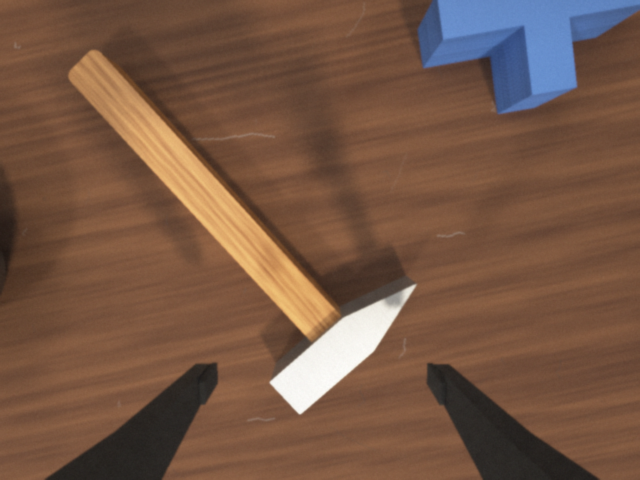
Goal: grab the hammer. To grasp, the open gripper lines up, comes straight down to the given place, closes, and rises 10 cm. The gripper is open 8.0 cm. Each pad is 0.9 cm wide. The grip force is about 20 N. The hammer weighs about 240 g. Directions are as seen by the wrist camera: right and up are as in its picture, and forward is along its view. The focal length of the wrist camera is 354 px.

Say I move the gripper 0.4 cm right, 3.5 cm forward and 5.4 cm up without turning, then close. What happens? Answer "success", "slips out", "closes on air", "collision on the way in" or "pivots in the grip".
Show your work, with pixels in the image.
Open fingertips: (246, 234) and (412, 234)
Their height above the table: 0.9 cm
Way in: a finger hits the hammer at (239, 226).
Answer: collision on the way in

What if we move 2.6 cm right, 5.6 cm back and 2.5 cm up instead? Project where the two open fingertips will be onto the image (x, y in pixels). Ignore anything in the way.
(262, 356) and (619, 357)

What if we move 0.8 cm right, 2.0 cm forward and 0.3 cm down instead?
(248, 362) and (430, 362)

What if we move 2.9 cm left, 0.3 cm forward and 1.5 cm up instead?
(146, 331) and (350, 331)

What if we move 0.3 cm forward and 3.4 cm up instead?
(220, 282) and (423, 282)

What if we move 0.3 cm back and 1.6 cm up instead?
(216, 332) and (428, 332)
